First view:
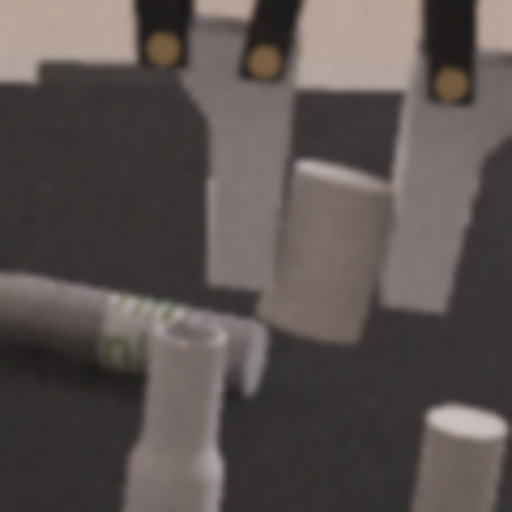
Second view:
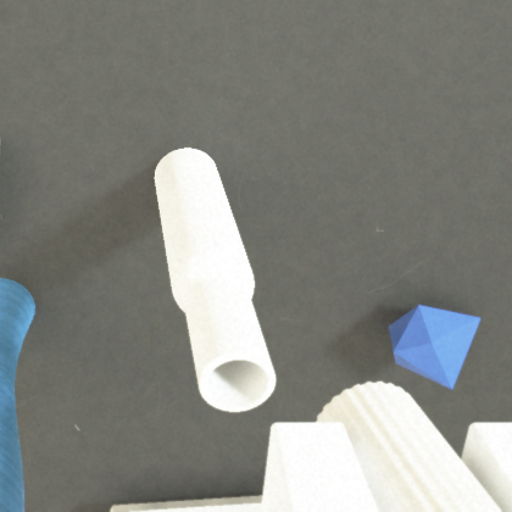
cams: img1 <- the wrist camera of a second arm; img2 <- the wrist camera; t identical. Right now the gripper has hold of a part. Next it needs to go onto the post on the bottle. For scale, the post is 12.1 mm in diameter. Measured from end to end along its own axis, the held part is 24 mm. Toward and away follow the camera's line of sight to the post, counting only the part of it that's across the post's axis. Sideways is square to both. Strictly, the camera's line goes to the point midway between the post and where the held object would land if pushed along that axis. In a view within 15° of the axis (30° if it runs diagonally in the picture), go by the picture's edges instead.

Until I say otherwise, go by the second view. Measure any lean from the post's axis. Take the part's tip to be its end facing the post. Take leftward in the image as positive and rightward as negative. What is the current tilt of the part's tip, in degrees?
9°
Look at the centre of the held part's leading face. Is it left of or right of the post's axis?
Right
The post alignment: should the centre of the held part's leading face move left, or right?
Left
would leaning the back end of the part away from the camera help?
yes
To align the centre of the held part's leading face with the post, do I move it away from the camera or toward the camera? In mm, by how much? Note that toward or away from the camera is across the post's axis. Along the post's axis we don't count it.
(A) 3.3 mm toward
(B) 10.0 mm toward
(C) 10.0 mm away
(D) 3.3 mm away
B
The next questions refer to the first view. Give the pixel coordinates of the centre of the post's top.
(190, 332)
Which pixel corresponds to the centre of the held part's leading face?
(308, 324)
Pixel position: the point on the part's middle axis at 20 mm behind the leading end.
(340, 205)
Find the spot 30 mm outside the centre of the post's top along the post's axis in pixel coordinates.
(210, 153)
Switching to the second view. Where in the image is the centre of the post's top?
(237, 383)
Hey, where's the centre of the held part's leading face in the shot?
(364, 428)
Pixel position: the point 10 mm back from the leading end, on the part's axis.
(401, 484)
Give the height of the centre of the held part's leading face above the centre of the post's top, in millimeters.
5.0 mm
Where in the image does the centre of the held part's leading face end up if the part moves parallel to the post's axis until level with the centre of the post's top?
(352, 401)
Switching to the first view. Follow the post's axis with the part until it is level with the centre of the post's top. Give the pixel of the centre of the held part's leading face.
(304, 354)
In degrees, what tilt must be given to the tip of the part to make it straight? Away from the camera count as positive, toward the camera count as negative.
+5°
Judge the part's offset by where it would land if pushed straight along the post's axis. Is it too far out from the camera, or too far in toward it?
Too far in toward the camera, 3.7 mm.
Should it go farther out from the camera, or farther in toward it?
Farther out from the camera, 3.7 mm.
